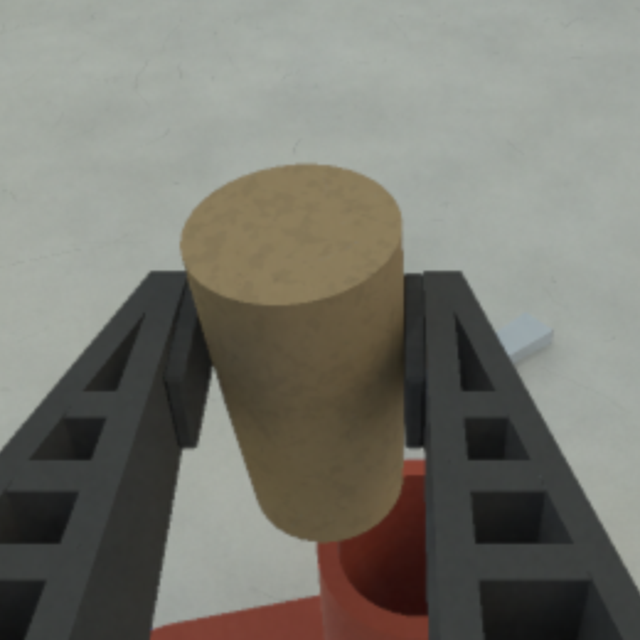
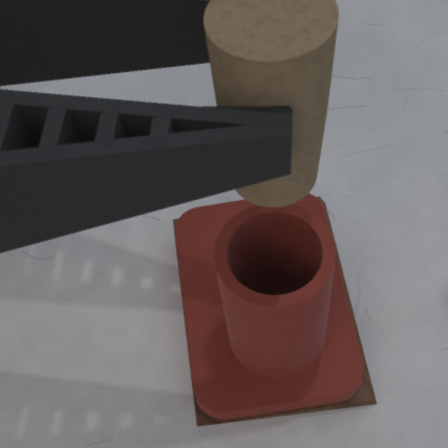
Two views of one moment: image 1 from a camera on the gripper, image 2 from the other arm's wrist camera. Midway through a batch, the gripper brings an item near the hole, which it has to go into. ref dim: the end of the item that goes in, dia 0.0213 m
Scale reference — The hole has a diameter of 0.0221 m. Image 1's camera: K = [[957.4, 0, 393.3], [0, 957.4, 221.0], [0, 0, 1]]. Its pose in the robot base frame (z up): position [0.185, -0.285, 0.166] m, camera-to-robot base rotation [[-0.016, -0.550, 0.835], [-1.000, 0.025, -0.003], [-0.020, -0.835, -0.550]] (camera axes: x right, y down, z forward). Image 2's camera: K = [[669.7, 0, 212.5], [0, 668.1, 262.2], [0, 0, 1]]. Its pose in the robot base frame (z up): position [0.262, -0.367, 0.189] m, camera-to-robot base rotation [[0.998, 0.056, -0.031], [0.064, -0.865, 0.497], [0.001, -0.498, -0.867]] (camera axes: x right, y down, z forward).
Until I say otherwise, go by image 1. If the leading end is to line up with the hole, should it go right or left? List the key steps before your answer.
Leading end at (329, 476), hole at (416, 541)
Gap along the axis ≈ 15.1 mm
Pushed straight in, it lands at (333, 543)
Its miss has a component of 83.3 px left
Scale that way ≈ 7.22 px/mm
Offset = 83.3 / 7.22 = 11.5 mm
So: Right
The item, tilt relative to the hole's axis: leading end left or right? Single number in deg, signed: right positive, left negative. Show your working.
Leading end at (329, 476)
30 mm back along its center line: (303, 307)
If it were straight, that would be at (317, 307)
The difference has a component of 13.8 px left
At about 9.2 px/mm, that's 13.8 / 9.2 = 1.5 mm
Its rear end leans asin(1.5 / 30) = 3° that way, so its leading end points right
So: 3
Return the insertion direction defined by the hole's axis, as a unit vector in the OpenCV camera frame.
[0.00, 0.78, 0.63]
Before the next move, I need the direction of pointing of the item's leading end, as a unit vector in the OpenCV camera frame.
[0.05, 0.78, 0.62]
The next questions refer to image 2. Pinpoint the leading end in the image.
(273, 172)
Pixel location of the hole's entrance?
(274, 252)
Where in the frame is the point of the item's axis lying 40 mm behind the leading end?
(270, 20)
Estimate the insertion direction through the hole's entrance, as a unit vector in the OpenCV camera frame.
[0.09, 0.49, 0.87]
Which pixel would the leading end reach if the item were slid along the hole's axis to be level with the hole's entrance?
(274, 210)
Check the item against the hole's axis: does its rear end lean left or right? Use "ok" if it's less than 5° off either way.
ok
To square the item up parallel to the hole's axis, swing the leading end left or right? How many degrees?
0°
